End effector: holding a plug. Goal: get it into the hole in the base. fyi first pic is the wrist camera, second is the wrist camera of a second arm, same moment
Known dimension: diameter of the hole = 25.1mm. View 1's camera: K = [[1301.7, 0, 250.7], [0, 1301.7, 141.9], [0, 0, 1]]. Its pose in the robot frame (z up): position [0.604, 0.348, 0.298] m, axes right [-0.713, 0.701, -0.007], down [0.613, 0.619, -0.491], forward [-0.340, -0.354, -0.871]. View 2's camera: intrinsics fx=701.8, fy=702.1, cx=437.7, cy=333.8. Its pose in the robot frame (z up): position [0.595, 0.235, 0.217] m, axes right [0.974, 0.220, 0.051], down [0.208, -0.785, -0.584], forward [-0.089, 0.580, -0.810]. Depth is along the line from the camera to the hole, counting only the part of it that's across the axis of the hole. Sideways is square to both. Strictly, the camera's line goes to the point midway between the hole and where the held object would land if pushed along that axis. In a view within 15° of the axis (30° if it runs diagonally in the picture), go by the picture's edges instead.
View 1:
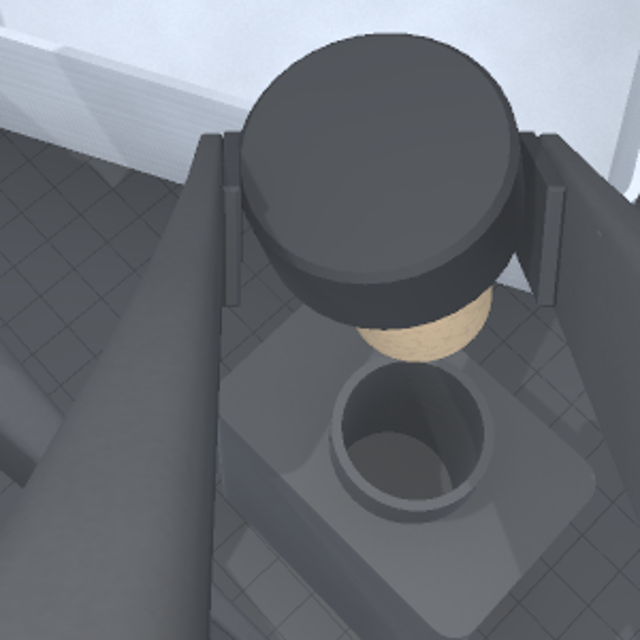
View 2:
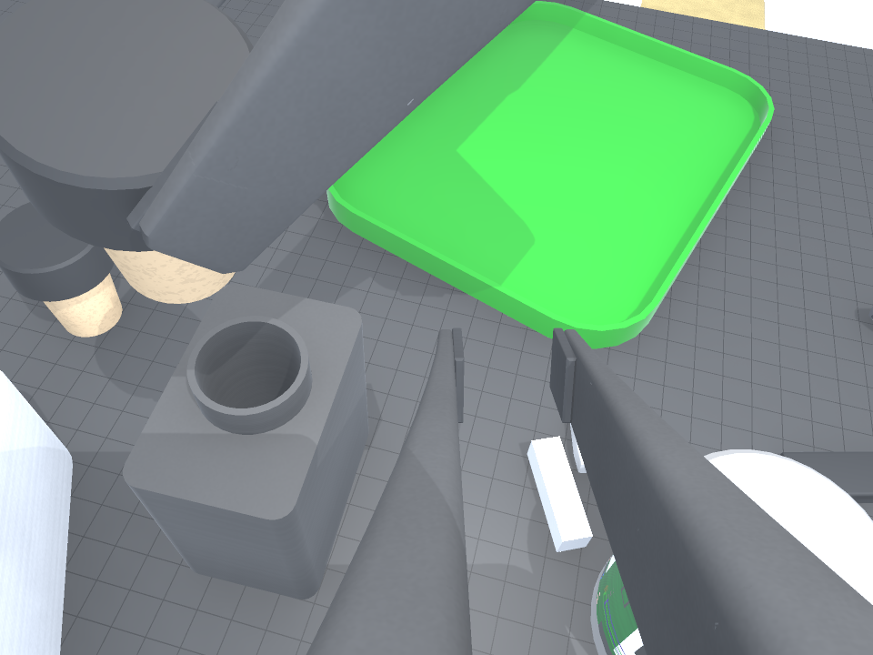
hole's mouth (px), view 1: [412, 428]
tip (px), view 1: [419, 293]
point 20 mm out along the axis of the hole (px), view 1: [425, 392]
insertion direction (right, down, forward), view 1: [0.01, 0.49, 0.87]
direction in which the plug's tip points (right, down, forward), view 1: [0.23, 0.49, 0.84]
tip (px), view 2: [180, 251]
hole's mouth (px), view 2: [248, 363]
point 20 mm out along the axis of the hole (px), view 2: [232, 312]
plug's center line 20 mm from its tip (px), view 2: [159, 186]
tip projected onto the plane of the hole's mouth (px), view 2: [229, 384]
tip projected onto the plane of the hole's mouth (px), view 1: [392, 394]

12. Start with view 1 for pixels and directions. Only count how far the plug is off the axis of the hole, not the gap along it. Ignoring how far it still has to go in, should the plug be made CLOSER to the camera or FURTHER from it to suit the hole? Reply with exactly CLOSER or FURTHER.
CLOSER

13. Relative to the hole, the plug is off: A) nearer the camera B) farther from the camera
B

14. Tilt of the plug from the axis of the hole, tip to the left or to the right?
right

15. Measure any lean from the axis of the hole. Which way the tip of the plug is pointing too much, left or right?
It points too much to the right.
